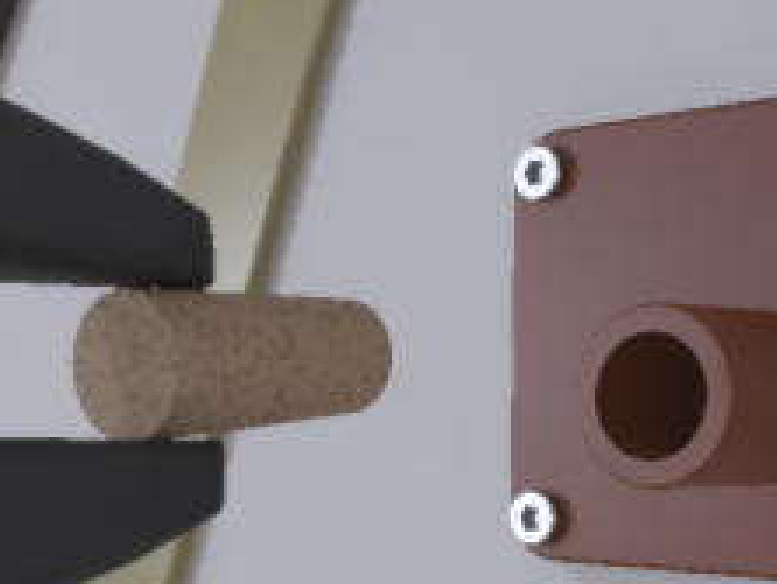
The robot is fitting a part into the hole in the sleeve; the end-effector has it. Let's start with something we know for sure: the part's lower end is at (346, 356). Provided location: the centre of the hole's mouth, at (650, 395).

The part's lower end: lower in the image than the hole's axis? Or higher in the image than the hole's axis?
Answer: higher
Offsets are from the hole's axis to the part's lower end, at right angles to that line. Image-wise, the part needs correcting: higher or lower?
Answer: Lower
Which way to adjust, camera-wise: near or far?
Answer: Near.
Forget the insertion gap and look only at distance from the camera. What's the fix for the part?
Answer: Move it toward the camera.
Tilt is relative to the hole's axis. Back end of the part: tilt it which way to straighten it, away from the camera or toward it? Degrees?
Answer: Away from the camera, 4°
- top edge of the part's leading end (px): (347, 299)
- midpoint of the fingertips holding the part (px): (207, 364)
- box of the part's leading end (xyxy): [303, 299, 392, 412]
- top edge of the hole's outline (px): (653, 330)
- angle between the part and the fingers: 5°
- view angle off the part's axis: 40°
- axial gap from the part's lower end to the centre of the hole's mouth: 28 mm
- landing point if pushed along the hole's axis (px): (539, 362)
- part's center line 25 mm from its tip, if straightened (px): (139, 349)
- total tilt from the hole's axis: 5°
